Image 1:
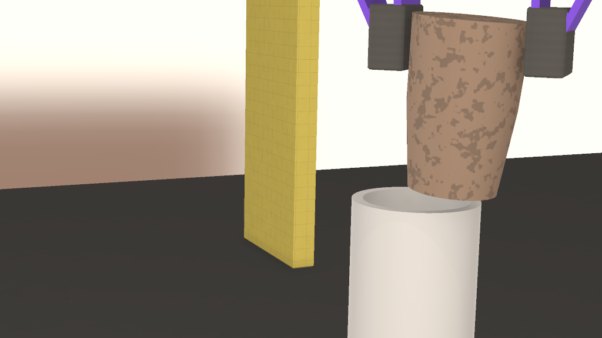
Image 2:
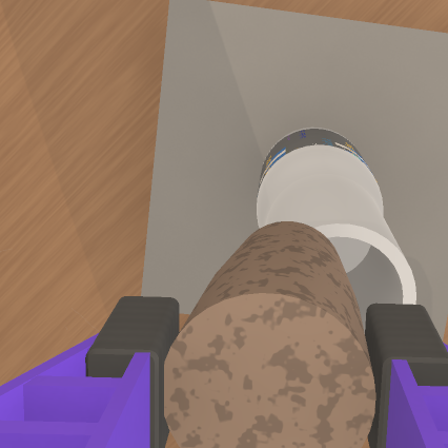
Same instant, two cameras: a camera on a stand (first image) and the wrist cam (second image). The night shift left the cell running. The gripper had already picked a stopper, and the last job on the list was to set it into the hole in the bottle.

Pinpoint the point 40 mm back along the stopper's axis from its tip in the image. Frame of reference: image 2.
(270, 377)
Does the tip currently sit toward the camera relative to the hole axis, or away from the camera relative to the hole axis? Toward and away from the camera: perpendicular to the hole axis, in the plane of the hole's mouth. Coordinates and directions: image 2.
Toward
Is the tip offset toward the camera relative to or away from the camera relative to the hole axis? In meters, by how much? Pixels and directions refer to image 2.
Toward, 0.010 m
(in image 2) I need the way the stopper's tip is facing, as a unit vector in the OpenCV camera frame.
[0.06, -0.14, 0.99]
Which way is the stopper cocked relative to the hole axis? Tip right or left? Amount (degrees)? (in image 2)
Right, 4 deg
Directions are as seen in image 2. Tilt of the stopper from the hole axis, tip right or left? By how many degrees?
Right, 4 deg
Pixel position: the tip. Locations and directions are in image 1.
(451, 189)
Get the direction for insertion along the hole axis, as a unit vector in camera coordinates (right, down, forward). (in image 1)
[-0.02, 0.98, 0.17]
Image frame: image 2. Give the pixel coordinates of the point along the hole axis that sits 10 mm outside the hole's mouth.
(342, 320)
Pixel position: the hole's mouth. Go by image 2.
(338, 299)
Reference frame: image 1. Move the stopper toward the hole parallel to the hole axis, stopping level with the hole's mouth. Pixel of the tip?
(450, 208)
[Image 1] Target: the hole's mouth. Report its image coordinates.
(416, 199)
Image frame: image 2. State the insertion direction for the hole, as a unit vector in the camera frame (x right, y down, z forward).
[-0.01, -0.17, 0.99]
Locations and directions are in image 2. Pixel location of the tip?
(288, 273)
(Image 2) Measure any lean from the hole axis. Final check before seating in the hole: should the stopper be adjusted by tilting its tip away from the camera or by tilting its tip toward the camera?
It should be adjusted by tilting its tip 2° toward the camera.
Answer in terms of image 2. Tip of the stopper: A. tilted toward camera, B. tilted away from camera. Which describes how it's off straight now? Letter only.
B
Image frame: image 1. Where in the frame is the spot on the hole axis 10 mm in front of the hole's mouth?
(417, 163)
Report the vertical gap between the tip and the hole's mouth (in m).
0.005 m
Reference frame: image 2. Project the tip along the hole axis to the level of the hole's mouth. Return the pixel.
(287, 264)
